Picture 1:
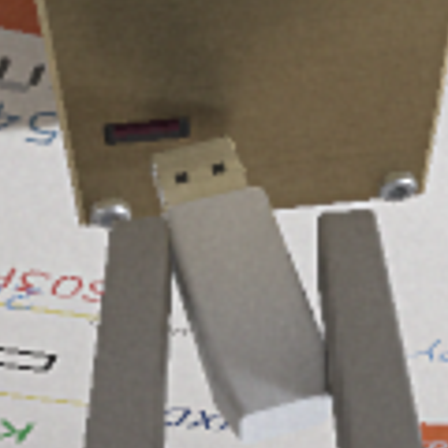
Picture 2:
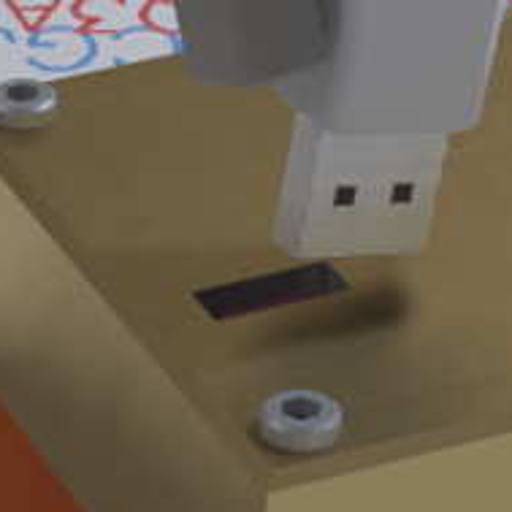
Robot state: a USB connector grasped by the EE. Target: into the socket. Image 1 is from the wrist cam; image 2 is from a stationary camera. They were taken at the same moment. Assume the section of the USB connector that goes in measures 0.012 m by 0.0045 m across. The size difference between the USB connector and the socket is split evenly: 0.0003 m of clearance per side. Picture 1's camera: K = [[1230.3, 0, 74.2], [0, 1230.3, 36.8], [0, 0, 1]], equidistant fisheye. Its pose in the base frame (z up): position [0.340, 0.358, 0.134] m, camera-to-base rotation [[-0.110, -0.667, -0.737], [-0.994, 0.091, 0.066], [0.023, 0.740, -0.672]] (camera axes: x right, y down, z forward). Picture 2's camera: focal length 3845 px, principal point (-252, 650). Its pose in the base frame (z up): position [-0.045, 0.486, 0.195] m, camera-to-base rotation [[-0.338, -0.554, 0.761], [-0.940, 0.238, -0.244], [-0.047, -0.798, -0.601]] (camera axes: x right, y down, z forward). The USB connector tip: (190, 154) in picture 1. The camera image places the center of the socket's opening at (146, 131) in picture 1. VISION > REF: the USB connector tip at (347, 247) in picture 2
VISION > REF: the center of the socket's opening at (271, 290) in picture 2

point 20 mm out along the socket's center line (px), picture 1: (155, 248)
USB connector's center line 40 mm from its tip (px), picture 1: (273, 387)
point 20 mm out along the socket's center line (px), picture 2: (280, 76)
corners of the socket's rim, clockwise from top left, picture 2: (189, 292), (326, 260), (353, 289), (215, 322)
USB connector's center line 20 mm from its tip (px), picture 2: (394, 17)
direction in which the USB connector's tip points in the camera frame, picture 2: [-0.11, 0.86, 0.49]
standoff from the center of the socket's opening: 4 mm
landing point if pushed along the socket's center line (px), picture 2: (345, 284)
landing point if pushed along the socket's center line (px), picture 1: (188, 134)
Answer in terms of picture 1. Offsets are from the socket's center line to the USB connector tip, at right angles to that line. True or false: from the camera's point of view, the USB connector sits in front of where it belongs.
False
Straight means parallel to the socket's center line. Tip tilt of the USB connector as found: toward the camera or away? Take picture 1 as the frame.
As found, the tip is tilted 3.8° away from the camera.
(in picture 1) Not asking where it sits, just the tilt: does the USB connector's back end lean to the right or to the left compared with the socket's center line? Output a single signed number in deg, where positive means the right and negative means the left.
10.8
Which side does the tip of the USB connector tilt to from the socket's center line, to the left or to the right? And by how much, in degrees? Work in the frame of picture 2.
left, 7.7 degrees
